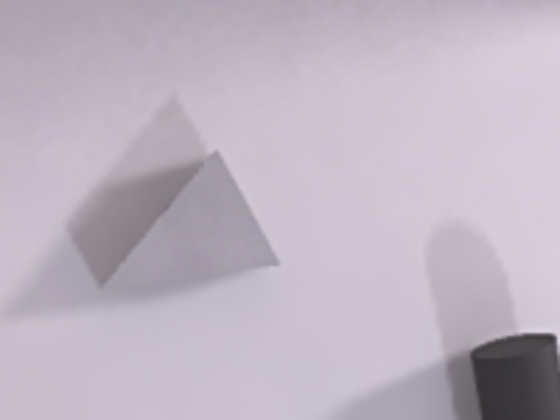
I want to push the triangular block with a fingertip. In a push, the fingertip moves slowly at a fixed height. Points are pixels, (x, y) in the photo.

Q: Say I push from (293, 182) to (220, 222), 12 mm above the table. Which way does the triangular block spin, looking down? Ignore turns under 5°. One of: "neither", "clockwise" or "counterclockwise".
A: neither
